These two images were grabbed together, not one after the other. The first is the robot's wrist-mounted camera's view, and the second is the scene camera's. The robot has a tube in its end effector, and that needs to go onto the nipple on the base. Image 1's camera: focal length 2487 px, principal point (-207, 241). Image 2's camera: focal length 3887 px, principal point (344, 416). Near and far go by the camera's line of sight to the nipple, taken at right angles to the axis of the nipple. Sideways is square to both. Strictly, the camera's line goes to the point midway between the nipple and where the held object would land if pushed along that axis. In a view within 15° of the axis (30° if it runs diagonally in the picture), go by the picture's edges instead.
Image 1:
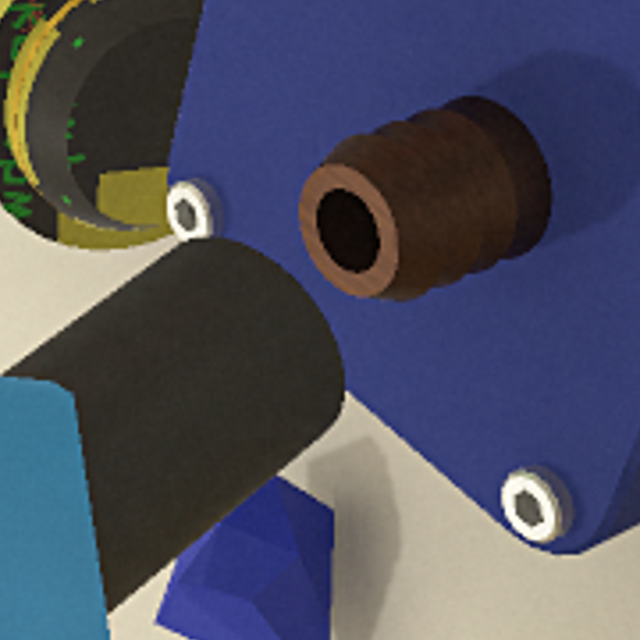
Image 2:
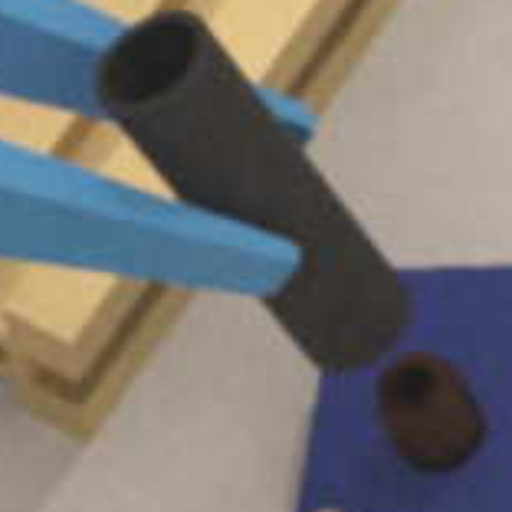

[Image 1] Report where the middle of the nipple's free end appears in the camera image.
(347, 230)
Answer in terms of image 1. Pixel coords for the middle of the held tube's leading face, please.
(250, 338)
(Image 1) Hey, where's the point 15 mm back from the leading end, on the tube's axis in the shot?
(104, 452)
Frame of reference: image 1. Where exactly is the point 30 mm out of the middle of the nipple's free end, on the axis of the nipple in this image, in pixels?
(8, 360)
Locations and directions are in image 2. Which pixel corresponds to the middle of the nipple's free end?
(411, 383)
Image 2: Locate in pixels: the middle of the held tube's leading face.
(358, 324)
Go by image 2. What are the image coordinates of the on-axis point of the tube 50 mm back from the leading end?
(169, 84)
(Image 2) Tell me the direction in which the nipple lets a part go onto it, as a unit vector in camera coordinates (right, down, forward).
[0.30, 0.48, 0.83]
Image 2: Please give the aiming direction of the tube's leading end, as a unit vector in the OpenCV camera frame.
[0.46, 0.56, 0.69]
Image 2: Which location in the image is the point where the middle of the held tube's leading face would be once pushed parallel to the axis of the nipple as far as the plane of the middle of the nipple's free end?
(386, 369)
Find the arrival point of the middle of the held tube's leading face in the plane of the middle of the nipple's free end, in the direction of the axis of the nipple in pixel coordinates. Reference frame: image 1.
(379, 286)
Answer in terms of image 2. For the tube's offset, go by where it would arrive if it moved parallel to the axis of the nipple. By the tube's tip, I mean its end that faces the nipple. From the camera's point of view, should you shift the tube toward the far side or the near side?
The near side
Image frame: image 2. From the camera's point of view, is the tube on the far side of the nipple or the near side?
The far side
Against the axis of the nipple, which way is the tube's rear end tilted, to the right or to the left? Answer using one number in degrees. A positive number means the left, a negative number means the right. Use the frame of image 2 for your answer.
5
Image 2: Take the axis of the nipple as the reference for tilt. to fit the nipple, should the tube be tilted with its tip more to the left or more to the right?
left
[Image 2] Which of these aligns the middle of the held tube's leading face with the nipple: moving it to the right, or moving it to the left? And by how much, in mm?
right, 2.0 mm
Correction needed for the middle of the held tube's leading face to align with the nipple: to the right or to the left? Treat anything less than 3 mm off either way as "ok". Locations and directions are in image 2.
ok
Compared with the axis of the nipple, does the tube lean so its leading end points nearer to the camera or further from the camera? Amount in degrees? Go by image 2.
nearer, 12°
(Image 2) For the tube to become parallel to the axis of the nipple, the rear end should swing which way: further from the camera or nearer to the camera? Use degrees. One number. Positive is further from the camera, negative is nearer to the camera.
-12
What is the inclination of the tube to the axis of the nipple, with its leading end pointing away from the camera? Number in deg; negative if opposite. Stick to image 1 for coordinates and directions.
2
